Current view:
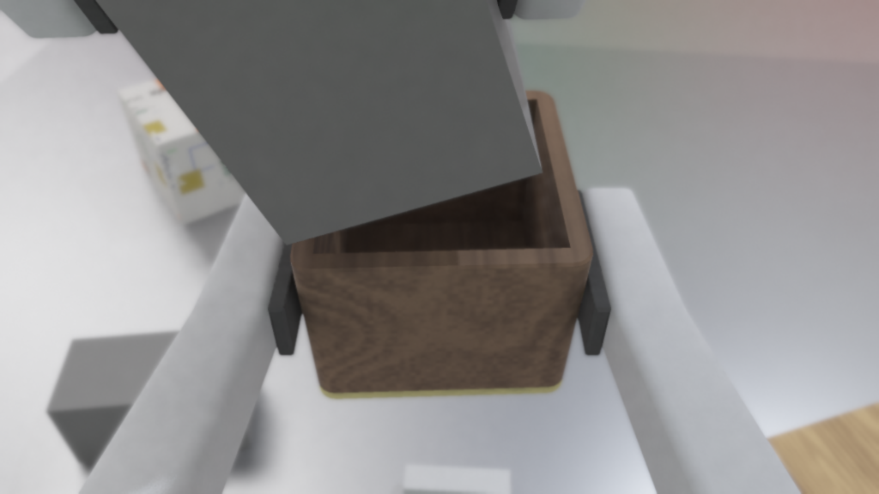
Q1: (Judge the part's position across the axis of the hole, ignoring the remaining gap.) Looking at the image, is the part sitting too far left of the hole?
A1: Yes
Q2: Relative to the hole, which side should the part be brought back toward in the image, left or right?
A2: Right
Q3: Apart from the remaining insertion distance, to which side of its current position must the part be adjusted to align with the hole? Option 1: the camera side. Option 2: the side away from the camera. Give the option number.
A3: 2
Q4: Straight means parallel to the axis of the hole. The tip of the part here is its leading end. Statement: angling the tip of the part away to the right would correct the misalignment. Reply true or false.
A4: false
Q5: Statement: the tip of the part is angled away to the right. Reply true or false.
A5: true
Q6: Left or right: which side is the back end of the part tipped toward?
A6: Left
